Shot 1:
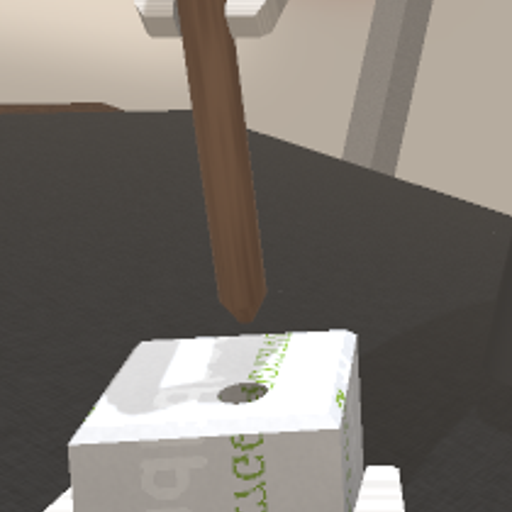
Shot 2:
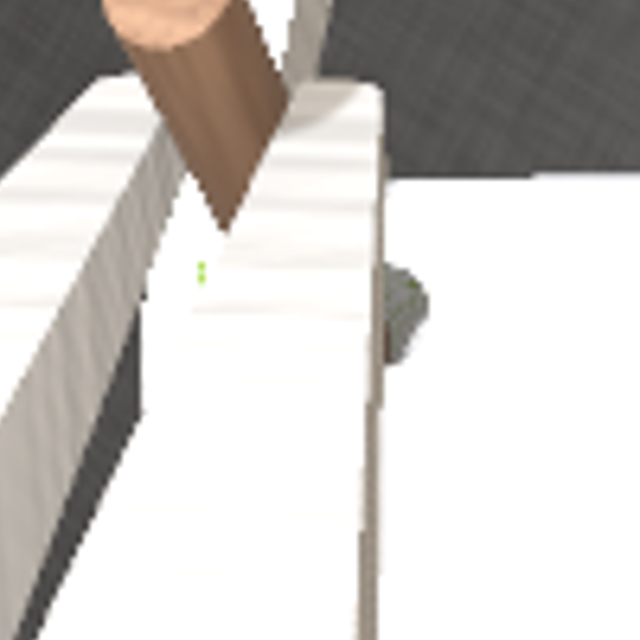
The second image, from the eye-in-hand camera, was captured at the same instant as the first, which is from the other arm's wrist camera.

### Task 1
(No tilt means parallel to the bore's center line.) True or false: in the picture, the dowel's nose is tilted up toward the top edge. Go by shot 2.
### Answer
False

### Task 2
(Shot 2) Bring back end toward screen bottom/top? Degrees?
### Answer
Toward screen bottom, 10.9°

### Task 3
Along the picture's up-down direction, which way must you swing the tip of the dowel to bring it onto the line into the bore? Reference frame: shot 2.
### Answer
Upward

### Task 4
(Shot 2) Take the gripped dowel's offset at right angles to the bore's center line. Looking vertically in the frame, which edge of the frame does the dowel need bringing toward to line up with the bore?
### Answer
The top edge

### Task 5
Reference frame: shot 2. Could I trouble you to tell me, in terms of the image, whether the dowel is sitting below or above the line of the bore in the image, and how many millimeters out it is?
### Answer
Below, 4 mm
